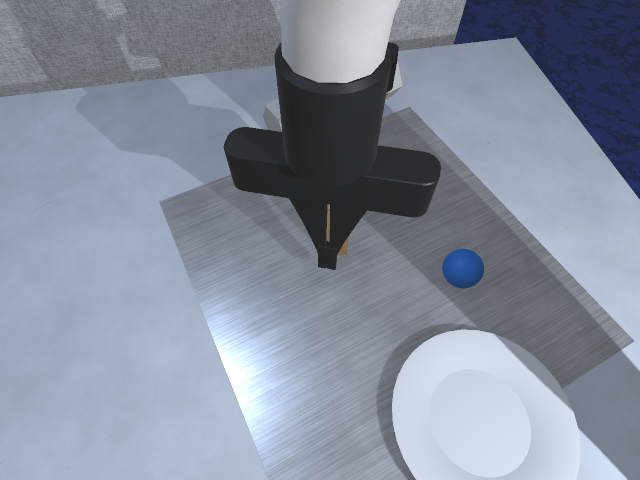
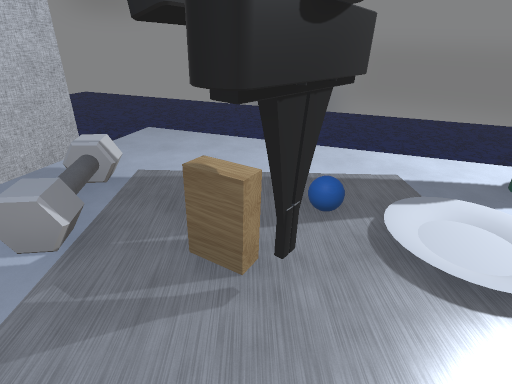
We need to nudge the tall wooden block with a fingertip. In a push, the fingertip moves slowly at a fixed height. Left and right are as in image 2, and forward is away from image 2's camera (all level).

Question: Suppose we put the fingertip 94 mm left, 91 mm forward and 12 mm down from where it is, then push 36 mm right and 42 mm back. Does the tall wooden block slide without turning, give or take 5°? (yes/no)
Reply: yes
